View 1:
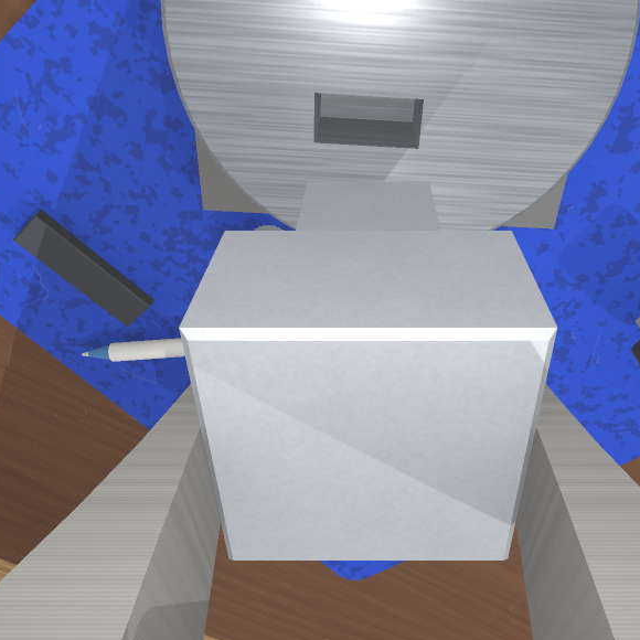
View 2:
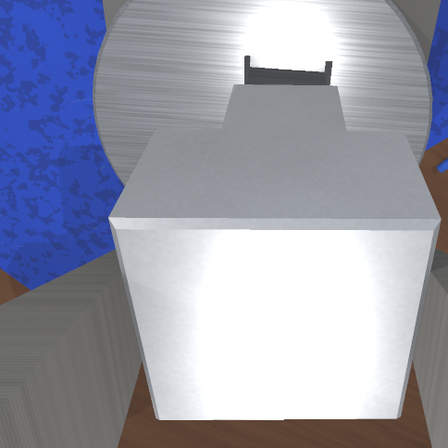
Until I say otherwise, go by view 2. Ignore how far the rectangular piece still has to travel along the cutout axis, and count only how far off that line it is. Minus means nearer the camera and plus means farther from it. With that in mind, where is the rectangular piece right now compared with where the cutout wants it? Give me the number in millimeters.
-8.1 mm
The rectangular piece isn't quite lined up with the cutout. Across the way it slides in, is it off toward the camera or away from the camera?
toward
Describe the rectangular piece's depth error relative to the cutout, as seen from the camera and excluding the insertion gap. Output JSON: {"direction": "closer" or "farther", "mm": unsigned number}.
{"direction": "closer", "mm": 8.1}
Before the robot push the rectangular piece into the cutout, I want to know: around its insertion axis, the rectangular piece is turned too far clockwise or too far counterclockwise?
Too far counterclockwise
